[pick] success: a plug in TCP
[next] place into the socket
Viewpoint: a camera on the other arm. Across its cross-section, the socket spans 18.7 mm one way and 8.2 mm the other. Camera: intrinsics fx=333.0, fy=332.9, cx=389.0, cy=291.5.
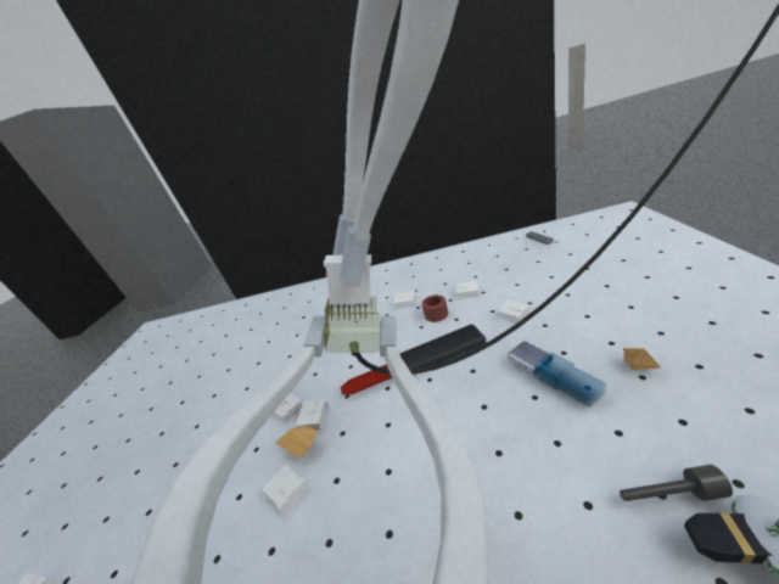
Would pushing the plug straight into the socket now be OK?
Yes. It's lined up and straight, so push it straight in.
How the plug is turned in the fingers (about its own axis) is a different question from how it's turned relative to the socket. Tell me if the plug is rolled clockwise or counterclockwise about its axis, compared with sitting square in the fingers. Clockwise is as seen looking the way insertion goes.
clockwise
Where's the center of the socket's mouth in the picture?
(351, 302)
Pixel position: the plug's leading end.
(350, 300)
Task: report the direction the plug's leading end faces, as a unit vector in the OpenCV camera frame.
[0.00, 0.88, 0.48]
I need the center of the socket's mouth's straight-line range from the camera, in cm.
15.4 cm
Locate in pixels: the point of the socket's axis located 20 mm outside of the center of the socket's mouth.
(349, 263)
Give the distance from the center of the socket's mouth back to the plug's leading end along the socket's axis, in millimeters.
1
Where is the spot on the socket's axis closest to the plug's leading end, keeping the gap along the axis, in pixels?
(351, 300)
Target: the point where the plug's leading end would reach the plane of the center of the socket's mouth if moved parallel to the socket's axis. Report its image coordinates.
(350, 302)
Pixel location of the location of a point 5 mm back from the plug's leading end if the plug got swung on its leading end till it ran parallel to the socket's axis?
(350, 290)
